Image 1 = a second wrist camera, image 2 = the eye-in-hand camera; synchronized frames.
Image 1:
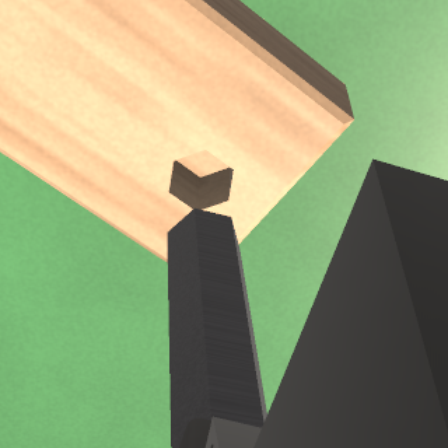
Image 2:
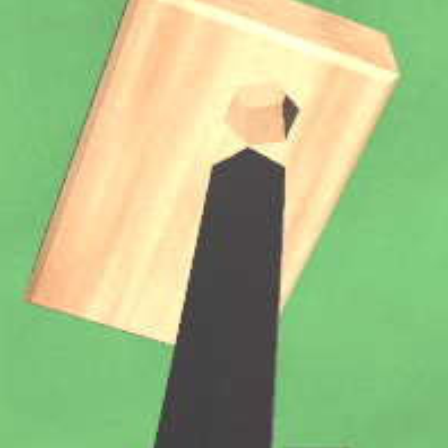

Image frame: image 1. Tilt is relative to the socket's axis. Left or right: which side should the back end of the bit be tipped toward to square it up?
Left

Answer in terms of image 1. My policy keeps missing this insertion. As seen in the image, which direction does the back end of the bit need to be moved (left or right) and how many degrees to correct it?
Left, 5 degrees

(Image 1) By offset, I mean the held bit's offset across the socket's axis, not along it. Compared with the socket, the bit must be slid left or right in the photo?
Left

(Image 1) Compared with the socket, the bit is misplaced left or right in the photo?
Right

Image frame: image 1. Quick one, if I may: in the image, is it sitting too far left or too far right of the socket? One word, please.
right

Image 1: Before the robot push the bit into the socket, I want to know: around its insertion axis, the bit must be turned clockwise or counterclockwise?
Clockwise

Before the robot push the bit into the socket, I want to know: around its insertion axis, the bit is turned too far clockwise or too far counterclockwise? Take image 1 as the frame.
Too far counterclockwise

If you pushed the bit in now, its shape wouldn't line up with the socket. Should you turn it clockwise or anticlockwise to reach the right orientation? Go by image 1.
Turn it clockwise.

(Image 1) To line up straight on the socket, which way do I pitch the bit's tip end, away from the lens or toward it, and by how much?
Toward the lens, 3°

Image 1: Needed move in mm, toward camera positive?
-1 mm
